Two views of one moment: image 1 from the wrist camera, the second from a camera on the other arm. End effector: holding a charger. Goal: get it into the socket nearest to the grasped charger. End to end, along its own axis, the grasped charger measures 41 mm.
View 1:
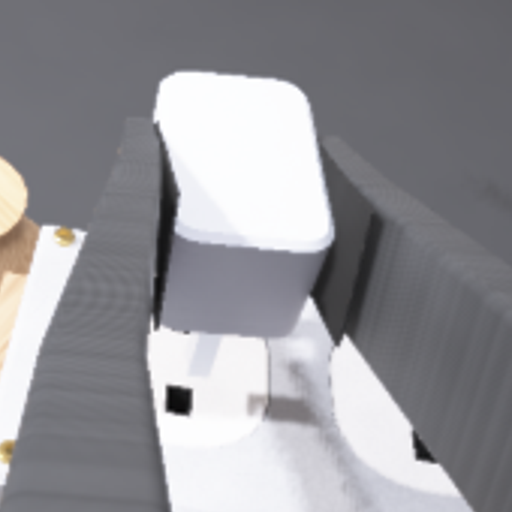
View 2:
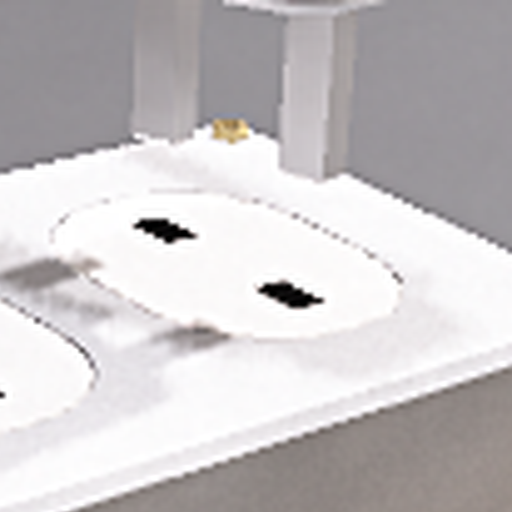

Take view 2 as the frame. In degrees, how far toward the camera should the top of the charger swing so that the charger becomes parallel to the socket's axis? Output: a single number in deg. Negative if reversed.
4.1
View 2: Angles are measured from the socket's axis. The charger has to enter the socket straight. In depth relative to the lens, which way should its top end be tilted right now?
Toward the lens
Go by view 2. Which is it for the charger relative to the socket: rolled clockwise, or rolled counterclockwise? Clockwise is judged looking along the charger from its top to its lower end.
counterclockwise
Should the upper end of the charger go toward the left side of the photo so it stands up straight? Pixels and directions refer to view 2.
No
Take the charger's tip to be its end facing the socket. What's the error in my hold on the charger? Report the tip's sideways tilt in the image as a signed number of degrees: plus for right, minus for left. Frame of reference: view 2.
4.1°
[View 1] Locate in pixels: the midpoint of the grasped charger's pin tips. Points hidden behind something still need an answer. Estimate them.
(193, 317)
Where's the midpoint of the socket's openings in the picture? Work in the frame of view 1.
(182, 359)
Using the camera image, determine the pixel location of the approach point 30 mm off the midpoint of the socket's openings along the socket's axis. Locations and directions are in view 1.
(214, 242)
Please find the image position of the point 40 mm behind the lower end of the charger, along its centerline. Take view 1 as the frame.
(241, 155)
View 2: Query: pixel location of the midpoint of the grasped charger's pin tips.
(235, 158)
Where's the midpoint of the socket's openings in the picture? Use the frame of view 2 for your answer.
(224, 261)
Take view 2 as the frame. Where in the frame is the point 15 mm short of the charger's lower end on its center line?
(243, 12)
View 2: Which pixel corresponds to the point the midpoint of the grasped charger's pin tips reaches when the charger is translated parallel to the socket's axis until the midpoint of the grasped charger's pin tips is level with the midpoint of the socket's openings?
(223, 260)
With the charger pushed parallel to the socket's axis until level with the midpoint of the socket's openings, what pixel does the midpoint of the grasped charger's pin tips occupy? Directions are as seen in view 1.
(182, 359)
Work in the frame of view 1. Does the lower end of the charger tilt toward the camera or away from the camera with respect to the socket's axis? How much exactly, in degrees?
away, 5.8°
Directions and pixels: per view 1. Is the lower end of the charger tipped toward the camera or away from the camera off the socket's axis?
away
